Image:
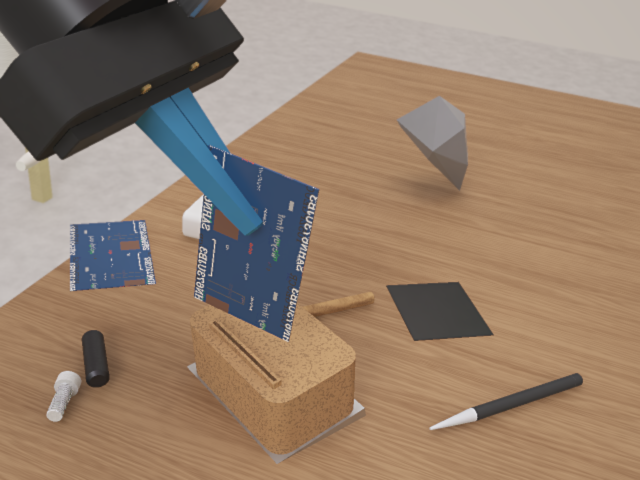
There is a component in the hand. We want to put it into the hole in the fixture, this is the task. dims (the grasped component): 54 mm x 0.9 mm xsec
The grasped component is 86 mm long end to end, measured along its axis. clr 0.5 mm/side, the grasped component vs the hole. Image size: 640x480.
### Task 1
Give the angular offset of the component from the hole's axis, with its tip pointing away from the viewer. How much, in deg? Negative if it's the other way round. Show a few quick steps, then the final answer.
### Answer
Tip at (240, 318)
50 mm back along its center line: (252, 235)
If it were straight, that would be at (233, 234)
The difference has a component of 1.6 px toward the viewer
At about 1.25 px/mm, that's 1.6 / 1.25 = 1.3 mm
Its tail end leans asin(1.3 / 50) = 1° that way, so its tip points away from the viewer
Final answer: +1

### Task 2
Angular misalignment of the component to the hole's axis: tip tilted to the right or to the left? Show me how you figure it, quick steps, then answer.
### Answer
Tip at (240, 318)
50 mm back along its center line: (252, 235)
If it were straight, that would be at (233, 234)
The difference has a component of 18.7 px to the right
At about 2.24 px/mm, that's 18.7 / 2.24 = 8.3 mm
Its tail end leans asin(8.3 / 50) = 10° that way, so its tip points to the left
Final answer: left

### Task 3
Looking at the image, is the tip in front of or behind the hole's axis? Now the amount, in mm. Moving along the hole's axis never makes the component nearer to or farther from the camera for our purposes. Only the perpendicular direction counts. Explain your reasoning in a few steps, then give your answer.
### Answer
Tip at (240, 318), hole at (243, 349)
Gap along the axis ≈ 20.2 mm
Pushed straight in, it lands at (242, 349)
Its miss has a component of 0.2 px away from the viewer
Scale that way ≈ 1.36 px/mm
Offset = 0.2 / 1.36 = 0.1 mm
Final answer: 0.1 mm behind

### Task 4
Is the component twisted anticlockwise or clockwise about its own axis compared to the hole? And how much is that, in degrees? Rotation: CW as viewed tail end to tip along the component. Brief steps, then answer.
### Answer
Across its tip, its midline runs from (196, 298) to (286, 340)
Matched to the hole, that would run from (212, 289) to (270, 351)
So it's rolled about 25° anticlockwise
Final answer: 25° anticlockwise
